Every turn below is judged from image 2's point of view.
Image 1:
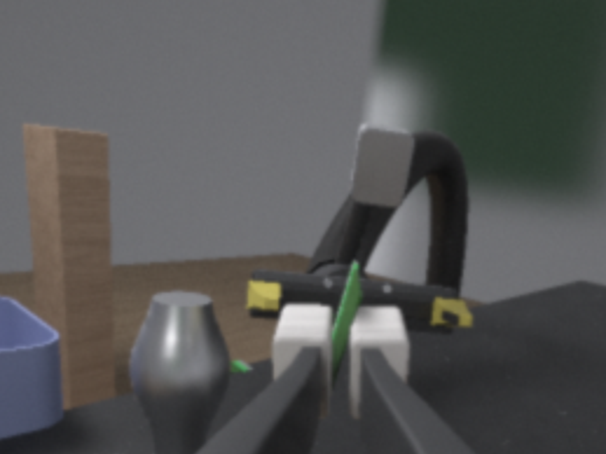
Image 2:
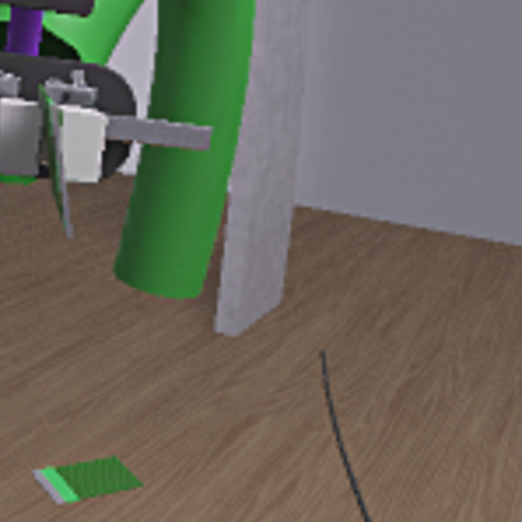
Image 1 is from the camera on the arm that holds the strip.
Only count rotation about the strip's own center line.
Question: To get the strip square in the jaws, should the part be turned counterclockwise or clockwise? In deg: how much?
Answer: Clockwise, 15.0°
